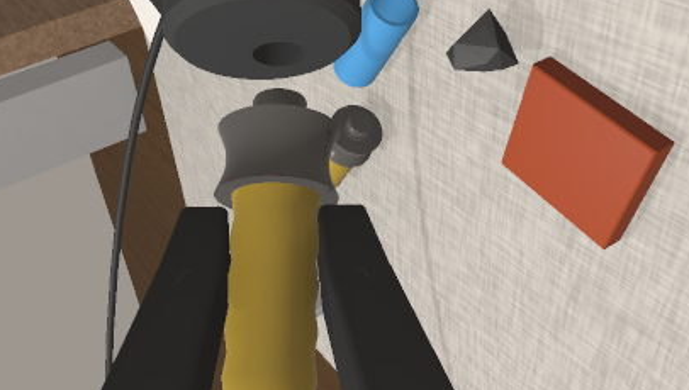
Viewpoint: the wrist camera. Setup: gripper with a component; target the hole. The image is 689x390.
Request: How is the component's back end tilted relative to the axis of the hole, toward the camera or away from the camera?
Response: Toward

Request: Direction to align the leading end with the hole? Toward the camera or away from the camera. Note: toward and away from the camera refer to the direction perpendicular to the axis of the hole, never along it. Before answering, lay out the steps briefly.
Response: Leading end at (279, 100), hole at (279, 54)
Gap along the axis ≈ 12.0 mm
Pushed straight in, it lands at (278, 48)
Its miss has a component of 6.4 px toward the camera
Scale that way ≈ 2.04 px/mm
Offset = 6.4 / 2.04 = 3.1 mm
Answer: Away

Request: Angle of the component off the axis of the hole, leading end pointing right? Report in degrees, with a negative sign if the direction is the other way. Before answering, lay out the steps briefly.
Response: Leading end at (279, 100)
50 mm back along its center line: (271, 333)
If it were straight, that would be at (284, 335)
The difference has a component of 13.1 px left
At about 5.07 px/mm, that's 13.1 / 5.07 = 2.6 mm
Its back end leans asin(2.6 / 50) = 3° that way, so its leading end points right
Answer: 3
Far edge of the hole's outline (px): (279, 66)
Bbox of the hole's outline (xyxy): [252, 42, 306, 66]
